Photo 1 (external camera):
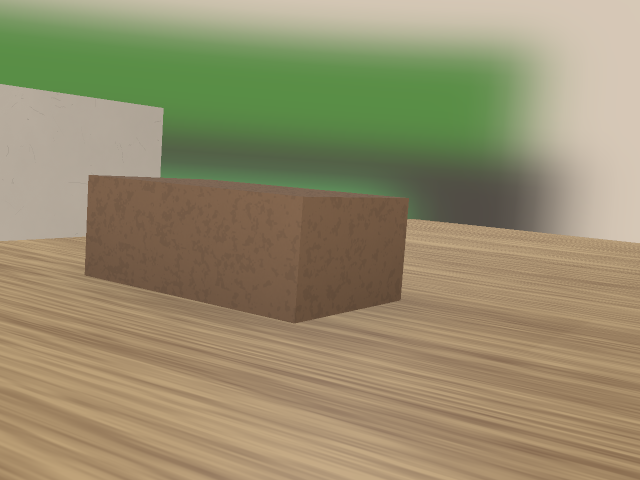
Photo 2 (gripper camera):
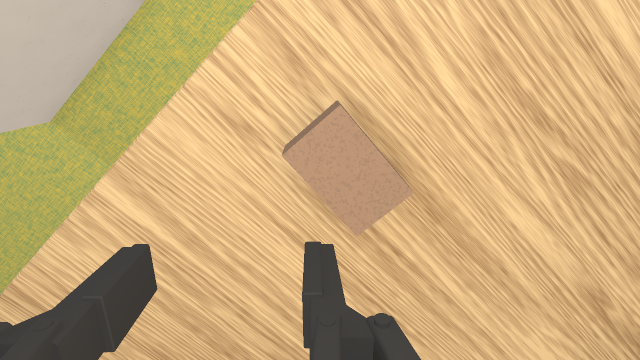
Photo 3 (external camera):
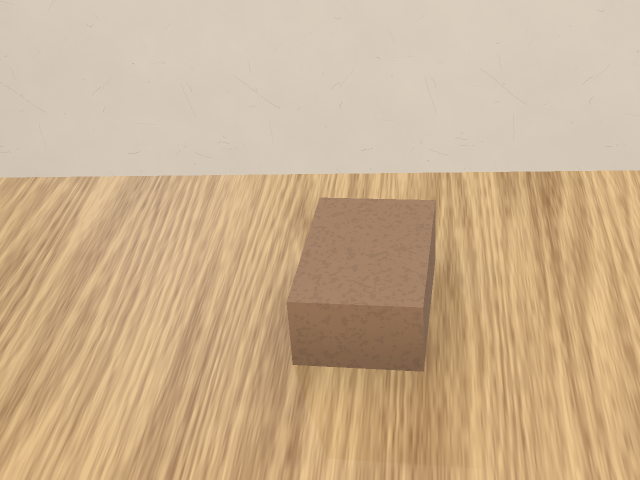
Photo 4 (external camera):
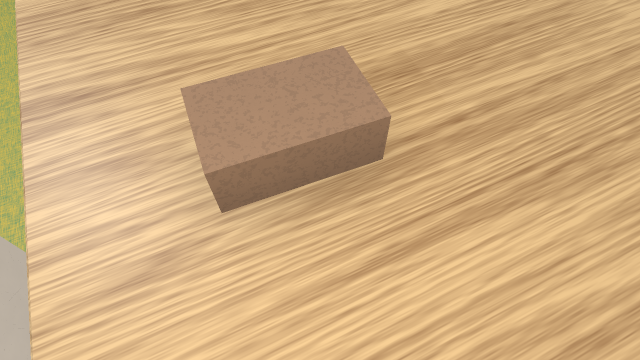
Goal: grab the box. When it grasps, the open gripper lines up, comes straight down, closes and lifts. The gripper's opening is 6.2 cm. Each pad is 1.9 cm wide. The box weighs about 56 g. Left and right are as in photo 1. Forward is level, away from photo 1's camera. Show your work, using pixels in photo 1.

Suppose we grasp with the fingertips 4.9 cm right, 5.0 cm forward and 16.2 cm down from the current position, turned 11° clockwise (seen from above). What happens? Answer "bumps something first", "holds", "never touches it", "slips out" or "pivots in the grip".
Open fingertips: [145, 195] and [292, 205]
Their height above the table: 2.9 cm
Way in: clear.
The fingers overlap it by 0.8 cm from their tips.
They meet a corner or a slope.
That's too steep for friction to hold.
Answer: slips out
